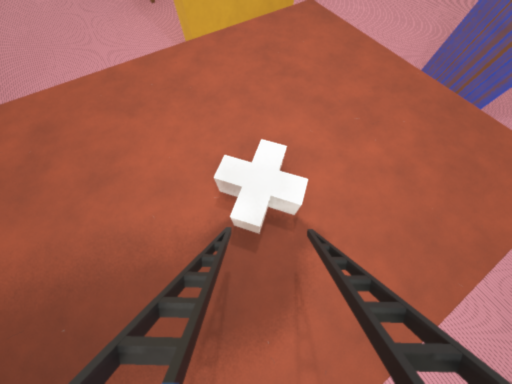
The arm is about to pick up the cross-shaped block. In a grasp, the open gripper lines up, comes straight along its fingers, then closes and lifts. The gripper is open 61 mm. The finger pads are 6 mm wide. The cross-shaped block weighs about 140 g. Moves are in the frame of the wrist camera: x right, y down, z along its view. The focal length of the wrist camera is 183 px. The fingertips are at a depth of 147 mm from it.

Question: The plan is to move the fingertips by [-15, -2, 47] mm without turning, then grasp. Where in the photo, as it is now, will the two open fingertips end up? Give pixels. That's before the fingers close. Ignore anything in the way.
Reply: [222, 219] and [280, 221]

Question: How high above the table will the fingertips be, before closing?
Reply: 10 mm

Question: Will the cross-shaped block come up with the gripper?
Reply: Yes
